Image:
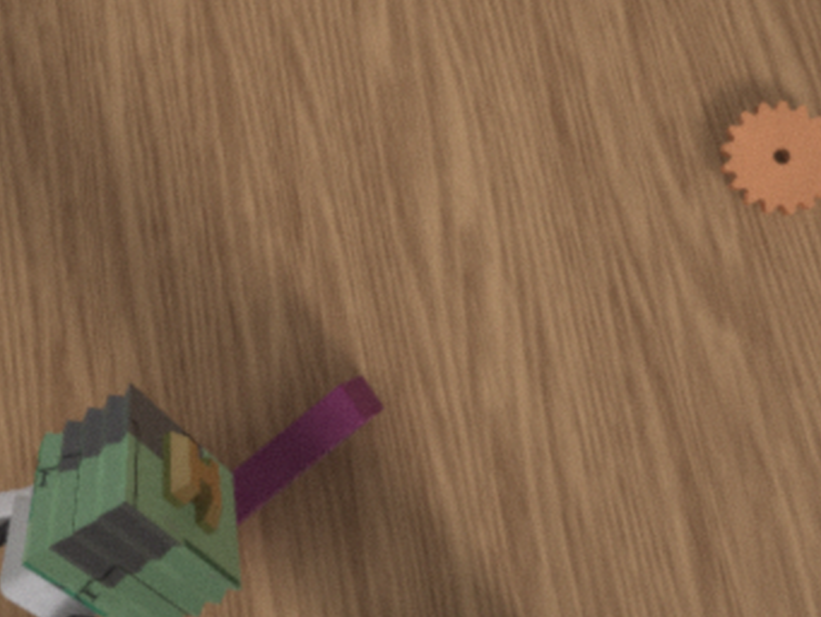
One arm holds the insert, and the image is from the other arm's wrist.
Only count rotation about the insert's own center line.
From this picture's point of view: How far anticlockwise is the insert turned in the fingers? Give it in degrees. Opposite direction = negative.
-19
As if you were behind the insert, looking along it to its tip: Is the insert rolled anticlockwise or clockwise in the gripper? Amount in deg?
Anticlockwise, 19°
